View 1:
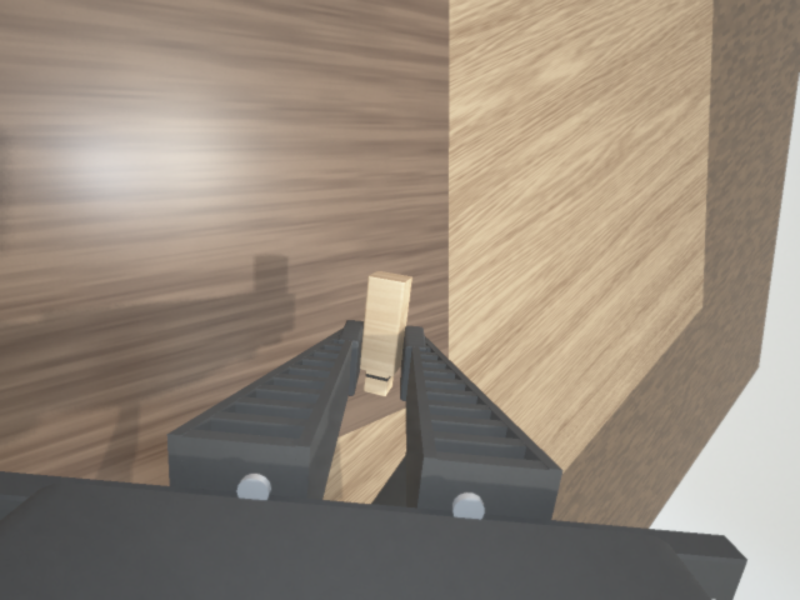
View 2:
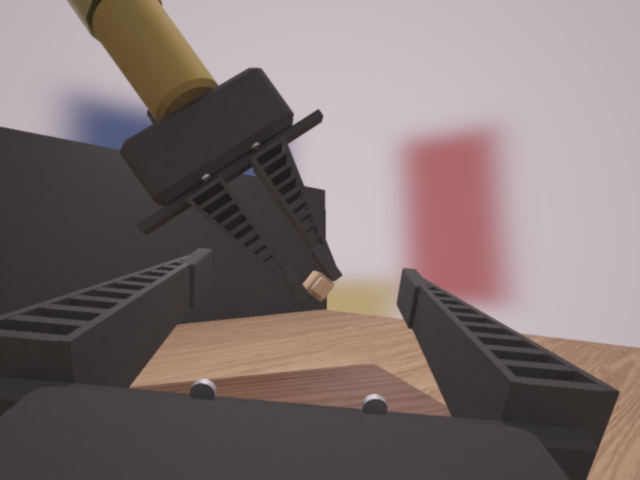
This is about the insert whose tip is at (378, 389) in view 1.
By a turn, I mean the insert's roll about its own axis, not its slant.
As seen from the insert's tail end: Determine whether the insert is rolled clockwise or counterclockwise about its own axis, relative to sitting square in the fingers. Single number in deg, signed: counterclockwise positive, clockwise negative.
-15
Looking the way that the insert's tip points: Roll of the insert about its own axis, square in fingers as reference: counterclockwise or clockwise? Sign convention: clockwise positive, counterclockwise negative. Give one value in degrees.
+15
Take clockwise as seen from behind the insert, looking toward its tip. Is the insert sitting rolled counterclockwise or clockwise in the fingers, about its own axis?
Clockwise
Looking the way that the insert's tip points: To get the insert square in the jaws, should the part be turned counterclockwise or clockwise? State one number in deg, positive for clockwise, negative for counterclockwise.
-15
